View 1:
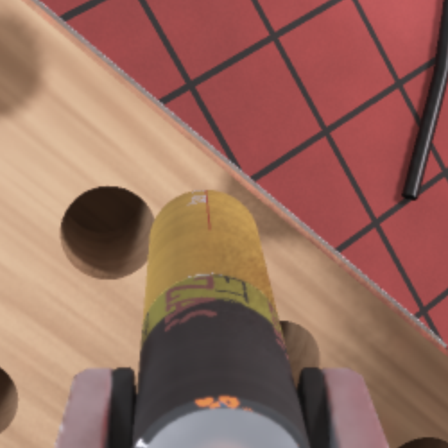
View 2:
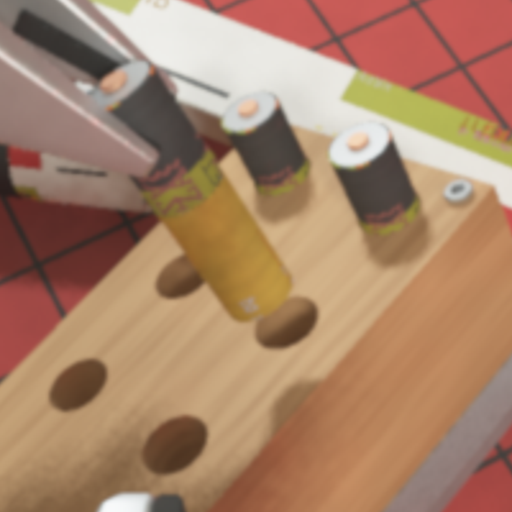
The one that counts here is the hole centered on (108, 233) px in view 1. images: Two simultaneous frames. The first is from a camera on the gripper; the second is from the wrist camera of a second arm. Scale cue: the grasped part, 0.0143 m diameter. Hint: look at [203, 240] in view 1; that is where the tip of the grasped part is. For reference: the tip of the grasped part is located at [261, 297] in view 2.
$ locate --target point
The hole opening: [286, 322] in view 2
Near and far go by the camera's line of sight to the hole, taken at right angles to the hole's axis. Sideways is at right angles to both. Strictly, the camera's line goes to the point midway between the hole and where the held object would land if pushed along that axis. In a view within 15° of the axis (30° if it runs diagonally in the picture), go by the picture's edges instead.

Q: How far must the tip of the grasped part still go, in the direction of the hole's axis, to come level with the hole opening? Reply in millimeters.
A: 19.9 mm

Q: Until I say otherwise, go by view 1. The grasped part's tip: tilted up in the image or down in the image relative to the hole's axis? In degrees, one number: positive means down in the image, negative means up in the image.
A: -6.7

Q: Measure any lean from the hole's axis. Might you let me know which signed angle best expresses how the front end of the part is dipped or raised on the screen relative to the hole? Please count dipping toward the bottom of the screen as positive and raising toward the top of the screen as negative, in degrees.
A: -6.7°

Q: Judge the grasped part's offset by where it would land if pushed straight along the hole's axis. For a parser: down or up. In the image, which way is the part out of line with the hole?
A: up

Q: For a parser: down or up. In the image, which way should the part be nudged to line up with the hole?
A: down

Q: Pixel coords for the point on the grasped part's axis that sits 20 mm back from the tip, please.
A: [208, 307]

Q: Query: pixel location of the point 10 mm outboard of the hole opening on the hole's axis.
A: [111, 251]

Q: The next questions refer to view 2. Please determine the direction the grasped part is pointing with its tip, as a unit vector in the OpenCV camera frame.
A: [0.45, 0.66, 0.60]

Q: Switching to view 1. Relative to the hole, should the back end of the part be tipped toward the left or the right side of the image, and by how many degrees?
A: Toward the right side, 6.5 degrees

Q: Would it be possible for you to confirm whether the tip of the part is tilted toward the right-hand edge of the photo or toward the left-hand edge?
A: It is tilted toward the right-hand edge.

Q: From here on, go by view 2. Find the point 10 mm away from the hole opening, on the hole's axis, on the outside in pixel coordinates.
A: [267, 291]

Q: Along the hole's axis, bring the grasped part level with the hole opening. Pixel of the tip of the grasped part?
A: [300, 361]

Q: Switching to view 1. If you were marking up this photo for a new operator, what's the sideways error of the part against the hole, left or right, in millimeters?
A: Right, 11.8 mm

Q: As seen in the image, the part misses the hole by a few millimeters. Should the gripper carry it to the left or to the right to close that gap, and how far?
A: To the left, 11.8 mm

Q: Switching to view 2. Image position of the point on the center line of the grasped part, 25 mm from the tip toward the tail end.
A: [194, 198]

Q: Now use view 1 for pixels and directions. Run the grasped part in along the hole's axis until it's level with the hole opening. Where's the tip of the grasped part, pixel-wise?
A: [185, 207]
